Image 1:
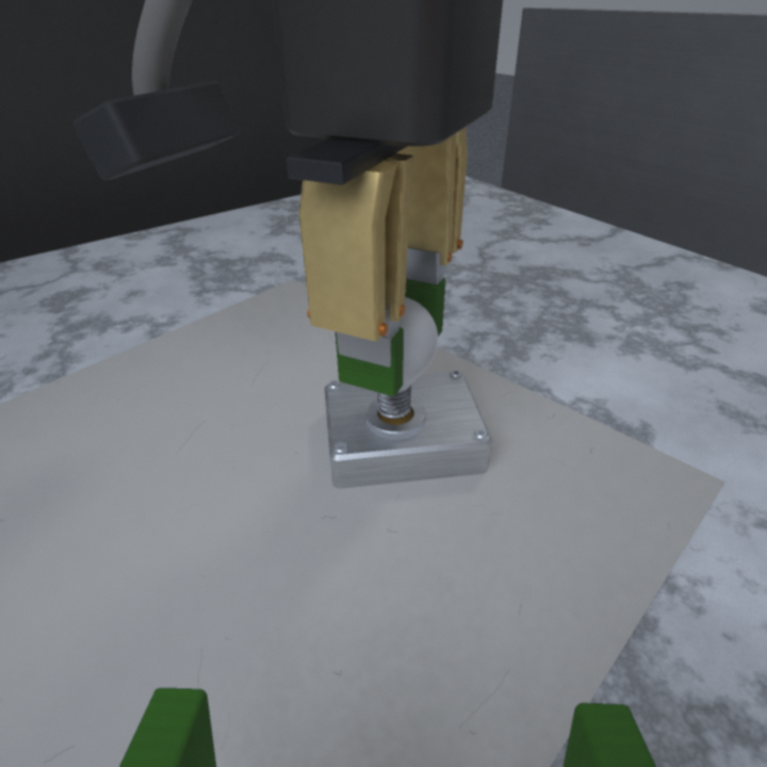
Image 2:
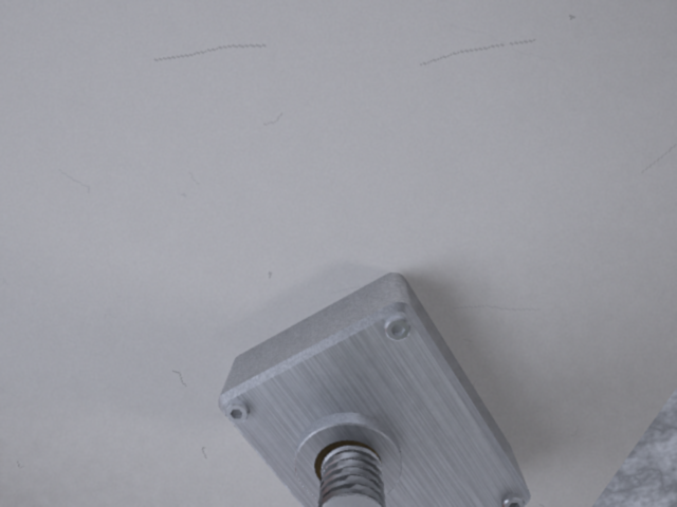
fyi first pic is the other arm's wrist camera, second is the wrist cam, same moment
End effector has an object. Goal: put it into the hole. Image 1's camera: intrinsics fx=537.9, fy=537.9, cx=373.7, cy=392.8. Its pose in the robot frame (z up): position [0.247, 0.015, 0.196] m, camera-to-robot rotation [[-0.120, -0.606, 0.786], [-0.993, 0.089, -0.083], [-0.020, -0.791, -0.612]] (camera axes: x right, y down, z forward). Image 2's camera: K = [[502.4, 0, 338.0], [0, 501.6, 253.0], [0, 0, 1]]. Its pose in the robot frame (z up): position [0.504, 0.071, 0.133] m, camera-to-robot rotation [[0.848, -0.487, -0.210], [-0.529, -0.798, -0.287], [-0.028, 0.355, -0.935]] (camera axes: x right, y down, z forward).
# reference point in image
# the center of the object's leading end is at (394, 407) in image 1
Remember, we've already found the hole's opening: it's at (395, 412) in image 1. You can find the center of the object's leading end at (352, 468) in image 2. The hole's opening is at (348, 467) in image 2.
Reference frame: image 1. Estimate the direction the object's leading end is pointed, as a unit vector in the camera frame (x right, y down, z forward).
[0.02, 0.79, 0.61]
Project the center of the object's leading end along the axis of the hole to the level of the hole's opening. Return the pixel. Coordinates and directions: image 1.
(394, 410)
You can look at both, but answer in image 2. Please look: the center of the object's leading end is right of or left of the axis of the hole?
right
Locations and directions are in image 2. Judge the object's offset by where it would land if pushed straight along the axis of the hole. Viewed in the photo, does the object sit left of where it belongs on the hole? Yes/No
No
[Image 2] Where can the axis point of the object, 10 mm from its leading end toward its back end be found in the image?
(351, 498)
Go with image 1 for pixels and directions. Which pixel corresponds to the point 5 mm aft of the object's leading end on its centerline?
(394, 400)
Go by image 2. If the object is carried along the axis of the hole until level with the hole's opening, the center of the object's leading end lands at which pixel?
(352, 463)
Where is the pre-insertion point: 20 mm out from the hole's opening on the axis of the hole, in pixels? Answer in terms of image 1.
(395, 380)
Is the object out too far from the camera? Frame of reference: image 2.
No
